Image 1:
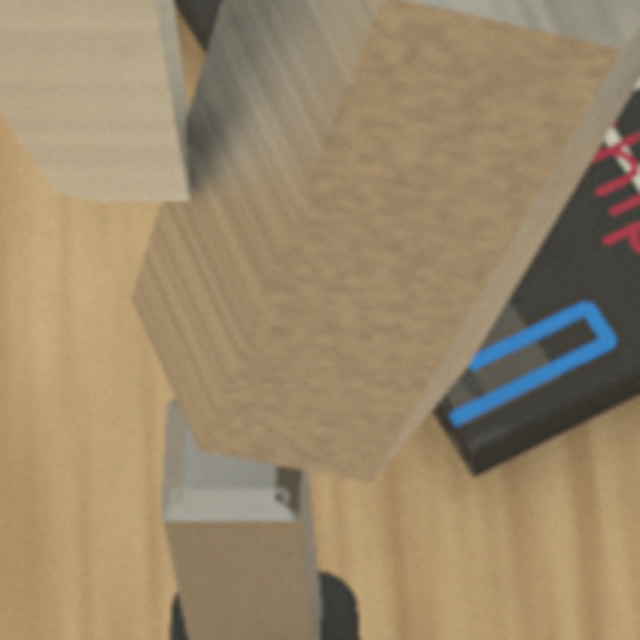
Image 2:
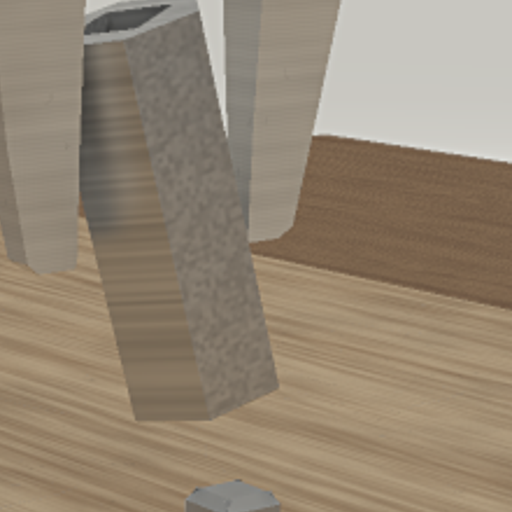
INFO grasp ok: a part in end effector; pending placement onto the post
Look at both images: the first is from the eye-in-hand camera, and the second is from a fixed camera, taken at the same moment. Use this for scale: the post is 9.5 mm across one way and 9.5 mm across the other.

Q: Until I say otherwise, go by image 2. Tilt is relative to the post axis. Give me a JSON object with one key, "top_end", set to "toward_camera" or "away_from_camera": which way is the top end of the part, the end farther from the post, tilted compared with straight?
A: {"top_end": "toward_camera"}
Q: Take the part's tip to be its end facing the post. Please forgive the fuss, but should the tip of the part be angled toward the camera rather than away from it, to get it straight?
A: Yes
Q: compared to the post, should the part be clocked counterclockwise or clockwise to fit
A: clockwise
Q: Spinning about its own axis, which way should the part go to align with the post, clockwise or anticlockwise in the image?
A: It should go clockwise.
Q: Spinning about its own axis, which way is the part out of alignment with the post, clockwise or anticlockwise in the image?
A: It's out anticlockwise.
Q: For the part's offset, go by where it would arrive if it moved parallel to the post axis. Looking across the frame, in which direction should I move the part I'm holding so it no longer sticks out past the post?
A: To the right.
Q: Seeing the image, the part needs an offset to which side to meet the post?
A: The right
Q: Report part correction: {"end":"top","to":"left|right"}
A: {"end":"top","to":"right"}
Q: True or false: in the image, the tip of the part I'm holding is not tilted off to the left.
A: True
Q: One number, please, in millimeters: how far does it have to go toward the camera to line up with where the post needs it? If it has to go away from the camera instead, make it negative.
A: -4 mm
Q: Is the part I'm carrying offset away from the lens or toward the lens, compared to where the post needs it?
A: It's offset toward the lens.
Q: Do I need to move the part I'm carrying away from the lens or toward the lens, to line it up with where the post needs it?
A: I need to move it away from the lens.
